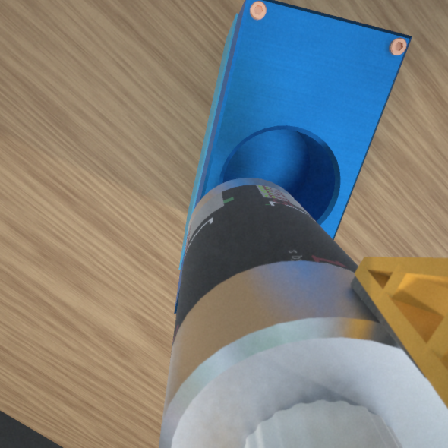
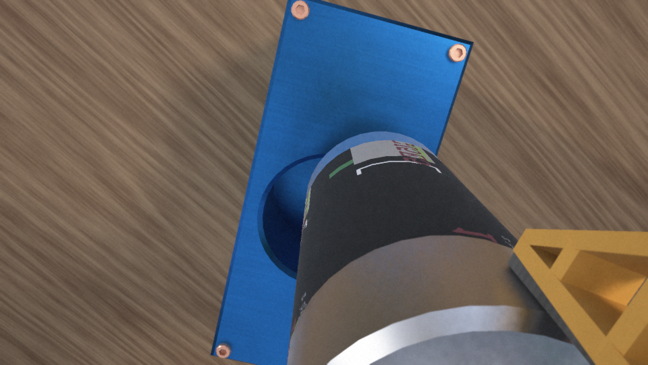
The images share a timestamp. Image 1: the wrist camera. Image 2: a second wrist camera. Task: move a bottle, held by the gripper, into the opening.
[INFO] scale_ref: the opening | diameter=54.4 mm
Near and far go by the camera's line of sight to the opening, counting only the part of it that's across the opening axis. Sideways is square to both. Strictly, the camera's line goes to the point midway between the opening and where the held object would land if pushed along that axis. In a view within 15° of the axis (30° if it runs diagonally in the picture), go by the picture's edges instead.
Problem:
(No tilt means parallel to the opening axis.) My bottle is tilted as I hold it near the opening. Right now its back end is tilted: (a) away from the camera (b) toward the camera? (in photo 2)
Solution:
a
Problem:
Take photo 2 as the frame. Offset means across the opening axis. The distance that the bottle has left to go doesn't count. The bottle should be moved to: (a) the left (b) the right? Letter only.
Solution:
a
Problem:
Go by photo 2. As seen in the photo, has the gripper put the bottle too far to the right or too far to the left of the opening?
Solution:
It has put it too far to the right.
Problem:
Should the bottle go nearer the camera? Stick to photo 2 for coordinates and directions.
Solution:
No
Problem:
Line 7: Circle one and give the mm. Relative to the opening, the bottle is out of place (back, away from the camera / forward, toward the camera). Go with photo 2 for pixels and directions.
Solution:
Forward, toward the camera, 11.4 mm
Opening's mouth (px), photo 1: (279, 187)
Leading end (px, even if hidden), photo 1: (245, 234)
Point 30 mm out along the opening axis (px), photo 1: (293, 208)
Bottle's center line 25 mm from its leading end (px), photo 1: (252, 256)
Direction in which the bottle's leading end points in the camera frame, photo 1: [0.00, -0.31, 0.95]
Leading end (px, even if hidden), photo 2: (377, 200)
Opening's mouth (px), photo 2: (327, 222)
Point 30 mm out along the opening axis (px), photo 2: (329, 252)
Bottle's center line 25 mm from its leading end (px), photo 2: (386, 228)
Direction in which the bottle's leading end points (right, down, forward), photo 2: [0.00, -0.31, 0.95]
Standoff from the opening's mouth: 19.2 mm
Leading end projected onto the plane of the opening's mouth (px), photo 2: (371, 186)
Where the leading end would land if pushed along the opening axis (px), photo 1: (242, 218)
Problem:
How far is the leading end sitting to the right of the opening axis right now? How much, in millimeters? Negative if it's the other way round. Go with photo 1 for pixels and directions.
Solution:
-22.5
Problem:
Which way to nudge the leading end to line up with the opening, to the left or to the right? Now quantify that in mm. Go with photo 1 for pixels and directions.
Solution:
Right, 22.5 mm
